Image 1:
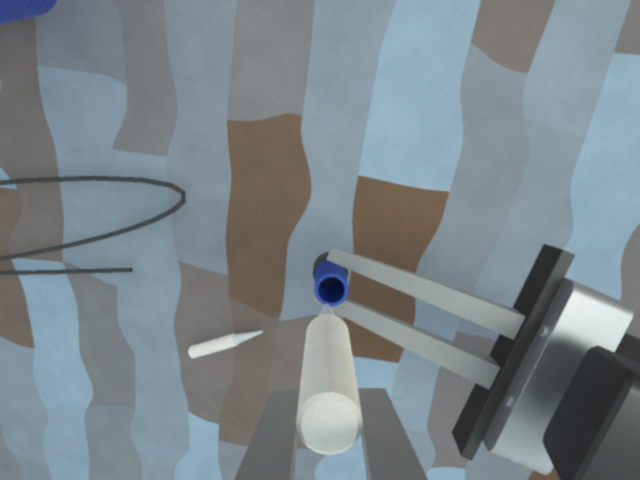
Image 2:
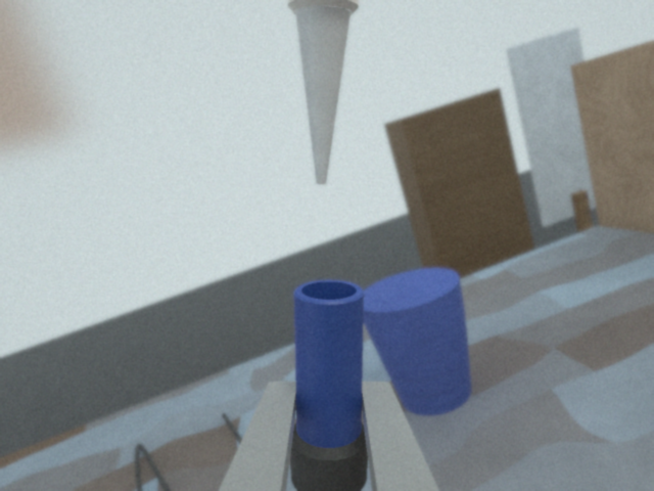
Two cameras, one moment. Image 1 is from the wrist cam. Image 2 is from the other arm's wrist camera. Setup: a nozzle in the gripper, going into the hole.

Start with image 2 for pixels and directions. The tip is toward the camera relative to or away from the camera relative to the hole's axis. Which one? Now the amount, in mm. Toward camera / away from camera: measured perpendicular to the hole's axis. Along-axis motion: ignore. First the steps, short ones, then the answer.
Image 2: tip at (321, 183), hole at (329, 290)
Image 1: tip at (326, 306), hole at (331, 290)
Let g be the gap along the axis, d the offset away from image 2's camera, and s the offset to the right in image 2
s ≈ -1.5 mm
In image 2 it looks 20.4 mm out along the axis: 0.95 g + 0.33 d = 20.4
In image 1 it looks -2.0 mm across the axis (right is positive): -0.9 d + 0.43 s = -2.0
Solving: g = 21.0 mm, d = 1.5 mm
=> away, 1.5 mm
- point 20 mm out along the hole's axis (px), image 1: (332, 303)
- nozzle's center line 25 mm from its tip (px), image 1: (327, 328)
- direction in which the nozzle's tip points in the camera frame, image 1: [0.00, -0.14, 0.99]
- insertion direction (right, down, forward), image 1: [0.01, -0.15, 0.99]
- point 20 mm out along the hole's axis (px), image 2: (329, 190)
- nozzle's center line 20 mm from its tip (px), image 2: (322, 74)
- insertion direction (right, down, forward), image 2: [0.00, 0.97, 0.25]
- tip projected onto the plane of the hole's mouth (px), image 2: (321, 287)
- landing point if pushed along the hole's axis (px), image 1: (326, 291)
